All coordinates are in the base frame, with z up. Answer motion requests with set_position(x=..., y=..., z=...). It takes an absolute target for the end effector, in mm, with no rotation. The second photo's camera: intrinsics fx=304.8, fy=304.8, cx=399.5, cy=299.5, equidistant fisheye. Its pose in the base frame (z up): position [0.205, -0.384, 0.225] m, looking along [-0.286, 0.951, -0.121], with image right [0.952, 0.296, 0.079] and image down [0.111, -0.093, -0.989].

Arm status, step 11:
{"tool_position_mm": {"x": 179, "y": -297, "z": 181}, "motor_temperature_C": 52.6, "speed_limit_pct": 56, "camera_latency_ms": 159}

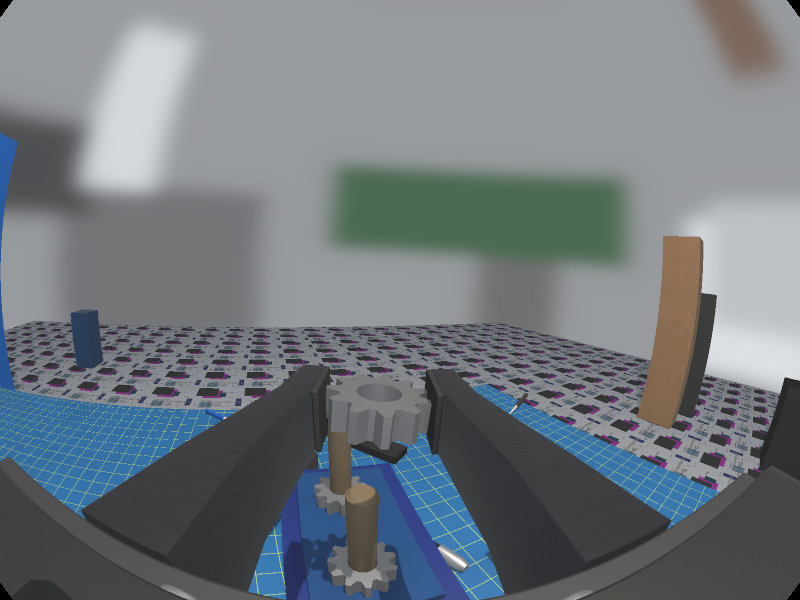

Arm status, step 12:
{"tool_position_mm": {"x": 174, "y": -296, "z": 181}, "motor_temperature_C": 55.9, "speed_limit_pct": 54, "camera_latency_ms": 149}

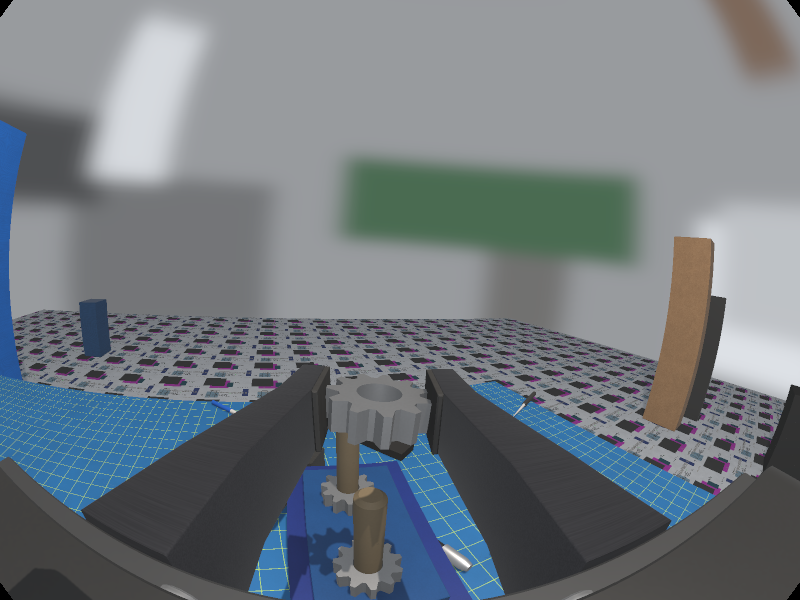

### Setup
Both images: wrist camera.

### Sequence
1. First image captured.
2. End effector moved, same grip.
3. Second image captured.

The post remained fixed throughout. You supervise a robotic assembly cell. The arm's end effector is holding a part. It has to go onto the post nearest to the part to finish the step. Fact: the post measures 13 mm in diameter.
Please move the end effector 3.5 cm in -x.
set_position(x=139, y=-296, z=181)

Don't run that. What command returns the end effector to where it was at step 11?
set_position(x=179, y=-297, z=181)

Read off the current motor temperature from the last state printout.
55.9 C
